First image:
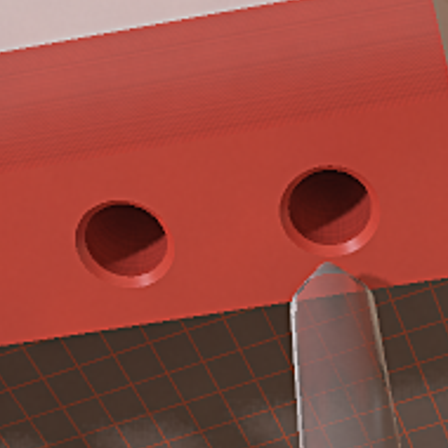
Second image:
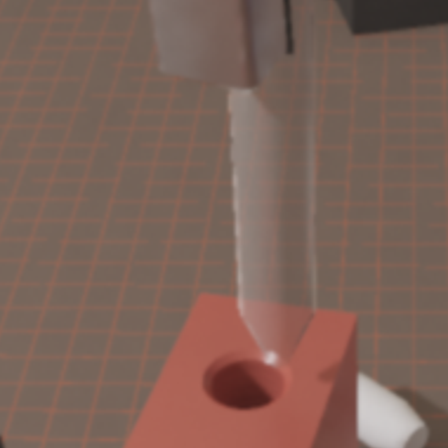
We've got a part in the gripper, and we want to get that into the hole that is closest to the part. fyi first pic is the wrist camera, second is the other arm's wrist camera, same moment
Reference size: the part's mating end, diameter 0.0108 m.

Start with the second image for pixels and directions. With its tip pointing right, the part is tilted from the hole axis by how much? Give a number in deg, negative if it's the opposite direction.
-2

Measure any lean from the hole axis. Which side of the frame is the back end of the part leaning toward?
Right

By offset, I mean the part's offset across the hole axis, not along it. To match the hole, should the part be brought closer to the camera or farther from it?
Farther

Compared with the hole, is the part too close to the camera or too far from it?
Too close

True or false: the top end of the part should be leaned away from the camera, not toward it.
False

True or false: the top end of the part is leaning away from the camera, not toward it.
True

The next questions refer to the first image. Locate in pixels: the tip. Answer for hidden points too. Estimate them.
[328, 270]

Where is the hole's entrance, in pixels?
[329, 212]

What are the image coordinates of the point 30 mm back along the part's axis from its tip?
[344, 406]

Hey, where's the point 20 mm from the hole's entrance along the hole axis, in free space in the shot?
[330, 290]

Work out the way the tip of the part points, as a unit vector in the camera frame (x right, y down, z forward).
[-0.07, -0.62, 0.78]

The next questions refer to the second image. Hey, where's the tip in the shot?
[279, 362]

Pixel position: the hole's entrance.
[247, 378]

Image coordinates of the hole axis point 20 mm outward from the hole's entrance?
[238, 274]

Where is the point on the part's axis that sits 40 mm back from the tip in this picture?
[272, 120]

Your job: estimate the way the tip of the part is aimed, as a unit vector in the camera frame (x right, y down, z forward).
[-0.01, 0.78, 0.62]

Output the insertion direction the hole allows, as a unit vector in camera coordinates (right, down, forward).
[0.01, 0.74, 0.67]

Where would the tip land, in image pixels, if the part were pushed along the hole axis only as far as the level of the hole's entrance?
[281, 389]

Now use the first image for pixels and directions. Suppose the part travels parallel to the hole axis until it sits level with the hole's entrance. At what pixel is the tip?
[327, 250]
